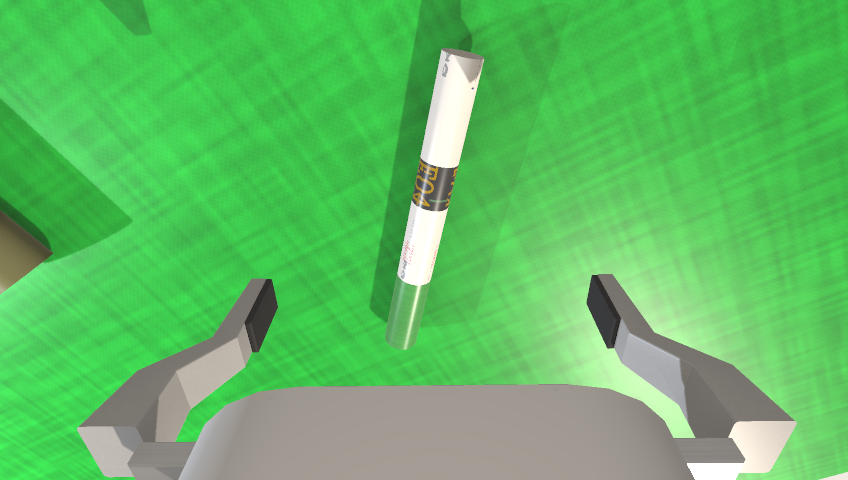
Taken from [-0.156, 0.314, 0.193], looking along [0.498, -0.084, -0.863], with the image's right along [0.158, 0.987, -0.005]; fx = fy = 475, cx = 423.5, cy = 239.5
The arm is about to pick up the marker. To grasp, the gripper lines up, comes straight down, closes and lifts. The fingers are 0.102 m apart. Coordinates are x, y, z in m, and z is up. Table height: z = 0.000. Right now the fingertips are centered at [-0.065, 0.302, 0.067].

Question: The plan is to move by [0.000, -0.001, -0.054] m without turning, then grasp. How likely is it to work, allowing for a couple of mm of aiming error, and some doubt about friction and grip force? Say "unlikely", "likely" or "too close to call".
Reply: unlikely

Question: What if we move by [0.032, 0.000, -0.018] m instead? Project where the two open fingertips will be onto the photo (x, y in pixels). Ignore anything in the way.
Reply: [313, 328] and [573, 326]

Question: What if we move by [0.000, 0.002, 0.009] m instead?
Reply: [272, 308] and [601, 304]

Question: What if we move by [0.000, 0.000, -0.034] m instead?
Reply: [299, 240] and [562, 237]

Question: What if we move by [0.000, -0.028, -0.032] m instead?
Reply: [229, 252] and [490, 248]
